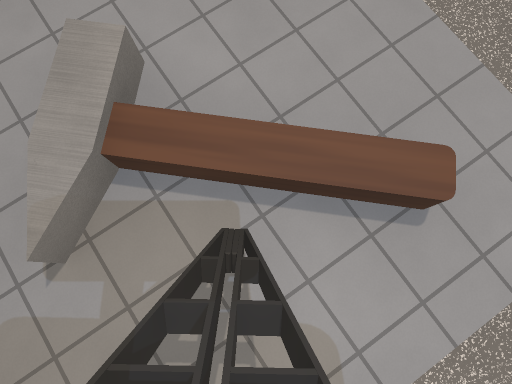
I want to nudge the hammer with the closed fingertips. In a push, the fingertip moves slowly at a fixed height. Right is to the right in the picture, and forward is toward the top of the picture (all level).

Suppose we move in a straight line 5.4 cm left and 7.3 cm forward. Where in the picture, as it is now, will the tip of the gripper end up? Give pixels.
(125, 84)

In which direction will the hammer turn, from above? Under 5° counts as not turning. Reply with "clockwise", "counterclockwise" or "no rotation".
counterclockwise

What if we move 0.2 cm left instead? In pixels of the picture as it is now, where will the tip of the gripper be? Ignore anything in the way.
(230, 237)

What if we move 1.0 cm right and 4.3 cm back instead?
(258, 344)

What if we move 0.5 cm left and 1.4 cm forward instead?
(224, 206)
